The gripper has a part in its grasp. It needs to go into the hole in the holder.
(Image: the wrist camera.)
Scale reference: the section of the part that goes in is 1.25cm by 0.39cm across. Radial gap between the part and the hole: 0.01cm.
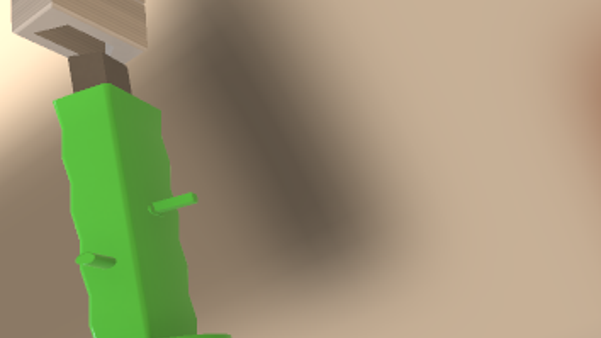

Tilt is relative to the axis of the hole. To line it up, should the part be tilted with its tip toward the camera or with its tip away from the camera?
Tilt it 12.7° with its tip away from the camera.
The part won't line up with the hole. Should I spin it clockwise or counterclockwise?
Spin it 20.3° counterclockwise.
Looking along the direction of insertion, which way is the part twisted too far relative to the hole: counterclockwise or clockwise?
clockwise
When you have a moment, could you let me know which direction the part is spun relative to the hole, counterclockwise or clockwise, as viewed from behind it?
Clockwise
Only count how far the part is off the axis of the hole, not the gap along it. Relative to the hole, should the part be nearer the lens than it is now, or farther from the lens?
Nearer
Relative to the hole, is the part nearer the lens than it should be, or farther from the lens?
Farther
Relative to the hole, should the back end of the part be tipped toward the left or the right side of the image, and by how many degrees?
Toward the left side, 6.8 degrees
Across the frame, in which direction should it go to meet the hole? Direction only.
left
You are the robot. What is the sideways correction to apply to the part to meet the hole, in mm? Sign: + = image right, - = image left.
-2.7 mm
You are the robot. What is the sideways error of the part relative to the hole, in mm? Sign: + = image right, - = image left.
+2.7 mm
